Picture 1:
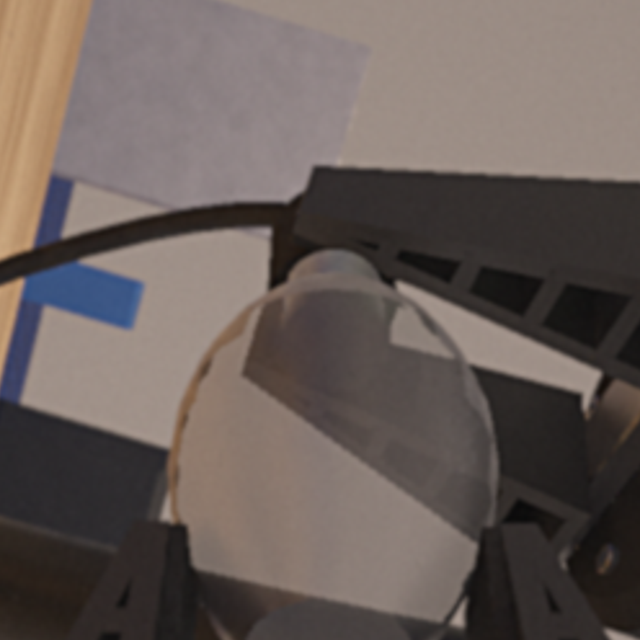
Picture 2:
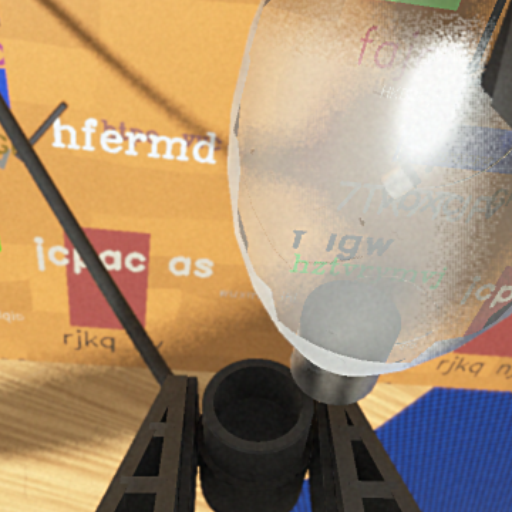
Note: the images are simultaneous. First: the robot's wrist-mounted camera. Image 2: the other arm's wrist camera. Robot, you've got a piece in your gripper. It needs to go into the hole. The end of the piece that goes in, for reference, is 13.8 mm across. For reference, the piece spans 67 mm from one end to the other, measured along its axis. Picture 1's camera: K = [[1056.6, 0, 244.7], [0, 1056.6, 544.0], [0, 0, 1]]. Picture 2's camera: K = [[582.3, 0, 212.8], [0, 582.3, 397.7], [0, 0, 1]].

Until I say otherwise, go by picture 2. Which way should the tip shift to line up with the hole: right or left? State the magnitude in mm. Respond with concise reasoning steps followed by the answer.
Tip at x=332, y=370, hole at x=257, y=402
Gap along the axis ≈ 3.5 mm
Pushed straight in, it lands at x=329, y=382
Its miss has a component of 66.9 px right
Scale that way ≈ 6.22 px/mm
Offset = 66.9 / 6.22 = 10.8 mm
So: left, 10.8 mm

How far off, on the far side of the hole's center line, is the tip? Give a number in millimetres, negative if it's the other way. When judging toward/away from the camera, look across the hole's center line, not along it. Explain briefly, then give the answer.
Picture 2: tip at x=332, y=370, hole at x=257, y=402
Picture 1: tip at x=333, y=291, hole at x=332, y=347
Let g be the gap along the axis, d the offset away from picture 2's camera, and s the offset to the right in picture 2
s ≈ 10.8 mm
In picture 2 it looks 6.1 mm out along the axis: 0.52 g + 0.85 d - 0.09 s = 6.1
In picture 1 it looks -7.8 mm out along the axis: 0.61 g - 0.41 d - 0.68 s = -7.8
Solving: g = 3.4 mm, d = 6.2 mm
So: +6.2

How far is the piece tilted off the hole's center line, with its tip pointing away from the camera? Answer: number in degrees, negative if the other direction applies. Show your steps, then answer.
If it were straight, the piece would be seen about 36° from end-on
It's seen about 38° from end-on
Its tail end leans 38 - 36 = 2° away from the camera, so its tip points towards the camera
So: -2

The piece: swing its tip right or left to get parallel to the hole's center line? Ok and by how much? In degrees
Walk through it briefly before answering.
Tip at x=332, y=370
50 mm back along its center line: x=451, y=31
If it were straight, that would be at x=423, y=41
The difference has a component of 27.1 px right
At about 11.94 px/mm, that's 27.1 / 11.94 = 2.3 mm
Its tail end leans asin(2.3 / 50) = 3° that way, so its tip points left
So: right, 3 degrees
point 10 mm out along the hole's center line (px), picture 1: x=332, y=389
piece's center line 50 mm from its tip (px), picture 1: x=330, y=534
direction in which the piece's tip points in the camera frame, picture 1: [0.07, -0.70, 0.71]
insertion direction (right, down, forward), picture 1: [0.05, -0.74, 0.67]
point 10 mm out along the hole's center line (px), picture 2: x=260, y=367
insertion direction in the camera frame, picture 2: [0.02, 0.52, 0.85]
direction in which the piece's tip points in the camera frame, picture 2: [-0.04, 0.55, 0.83]
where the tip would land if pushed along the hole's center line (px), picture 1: x=333, y=277

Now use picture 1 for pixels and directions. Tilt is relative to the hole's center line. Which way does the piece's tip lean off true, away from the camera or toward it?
Away

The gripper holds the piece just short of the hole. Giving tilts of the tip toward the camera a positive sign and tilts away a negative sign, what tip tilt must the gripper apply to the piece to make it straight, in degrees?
+4°
